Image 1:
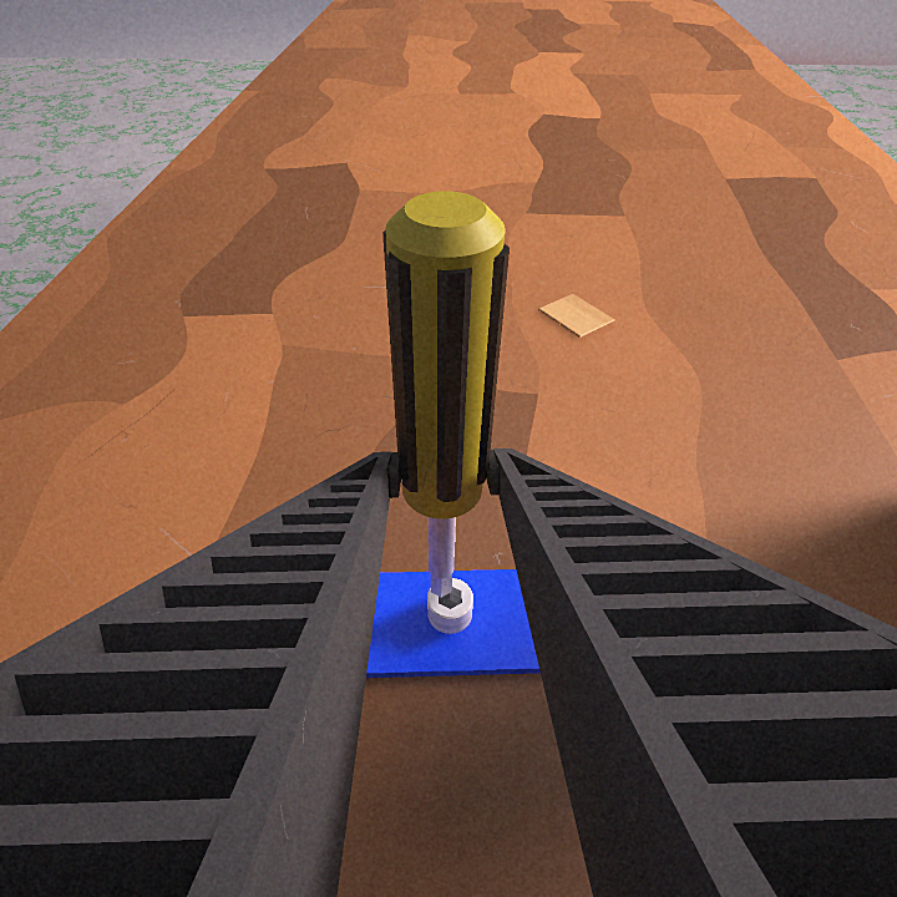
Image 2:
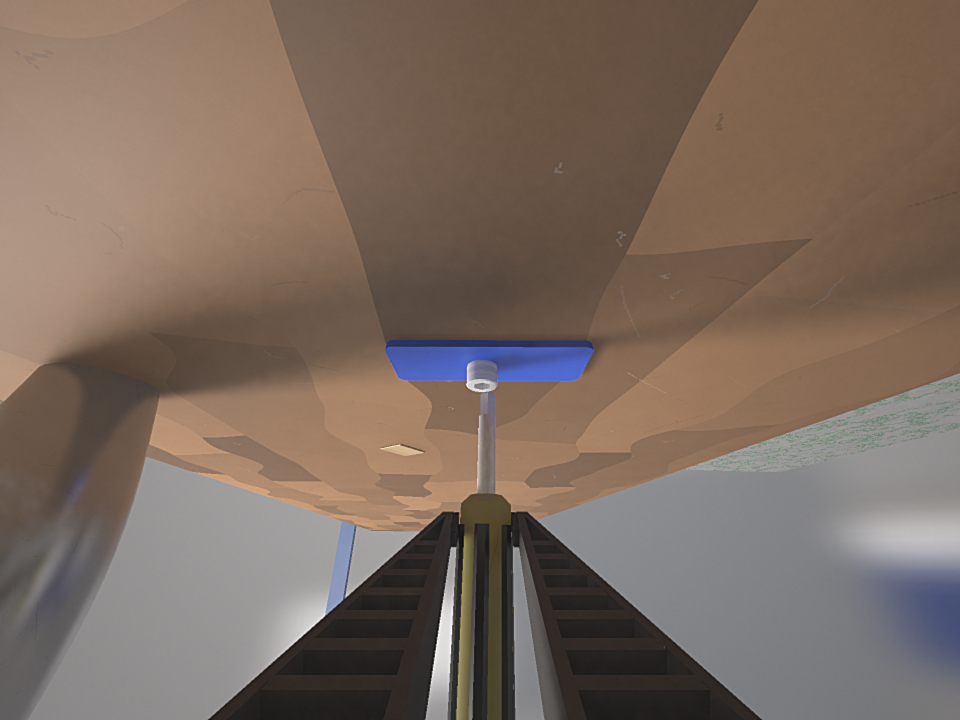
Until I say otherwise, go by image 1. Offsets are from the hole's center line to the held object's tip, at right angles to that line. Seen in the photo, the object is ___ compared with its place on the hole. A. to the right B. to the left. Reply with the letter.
B

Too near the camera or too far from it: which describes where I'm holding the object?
Too far from it.
